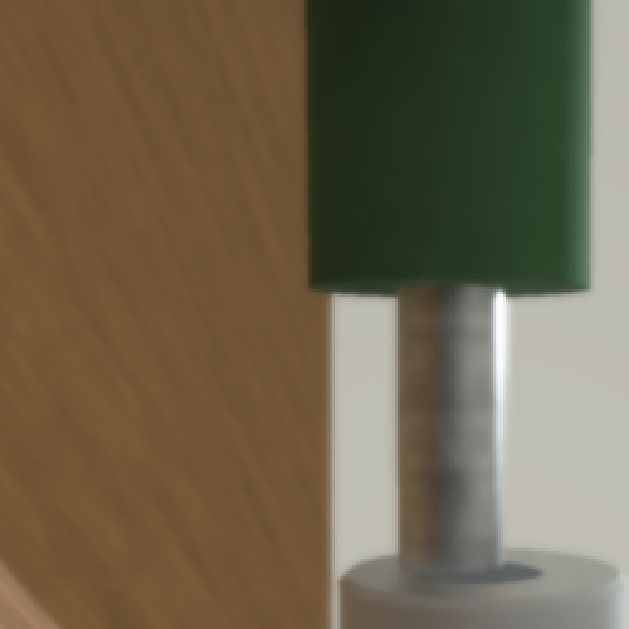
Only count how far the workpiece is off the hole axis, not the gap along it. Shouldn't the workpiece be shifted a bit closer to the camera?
No
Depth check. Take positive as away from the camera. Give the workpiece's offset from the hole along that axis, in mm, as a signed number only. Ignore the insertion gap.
-1.3
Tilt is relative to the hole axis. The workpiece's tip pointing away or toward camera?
toward
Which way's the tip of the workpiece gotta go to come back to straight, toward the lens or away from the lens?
Away
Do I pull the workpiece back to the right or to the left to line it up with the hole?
right
